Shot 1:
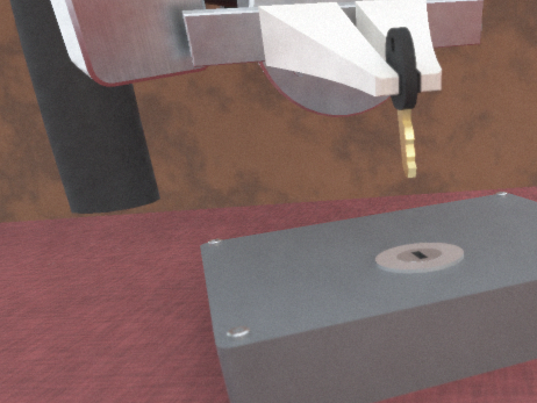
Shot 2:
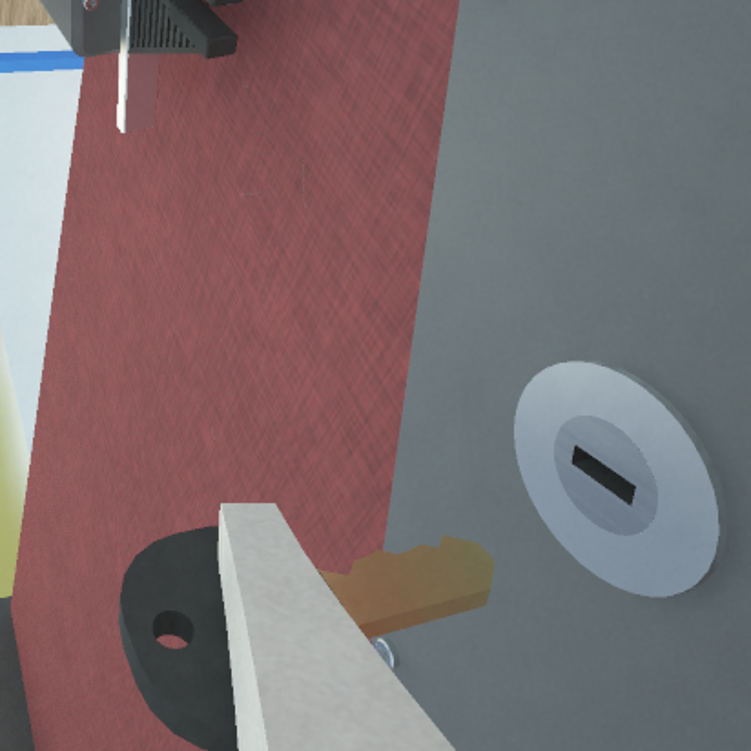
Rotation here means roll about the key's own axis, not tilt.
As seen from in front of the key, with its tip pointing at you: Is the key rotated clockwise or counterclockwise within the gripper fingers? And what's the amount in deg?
Counterclockwise, 5°
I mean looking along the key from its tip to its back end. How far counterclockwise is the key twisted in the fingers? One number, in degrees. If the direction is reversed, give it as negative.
+5
